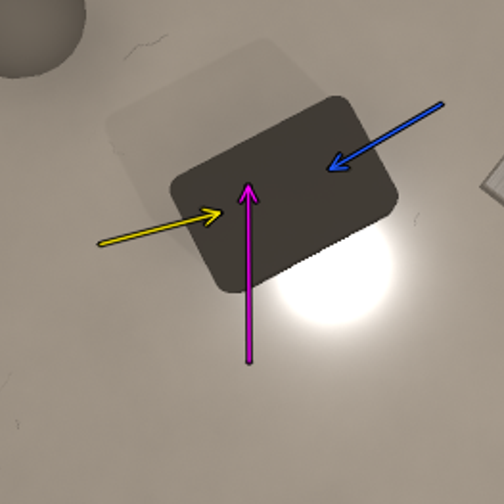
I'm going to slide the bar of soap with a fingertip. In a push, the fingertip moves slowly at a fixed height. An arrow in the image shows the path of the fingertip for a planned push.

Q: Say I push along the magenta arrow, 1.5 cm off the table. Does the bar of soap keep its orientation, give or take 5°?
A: No
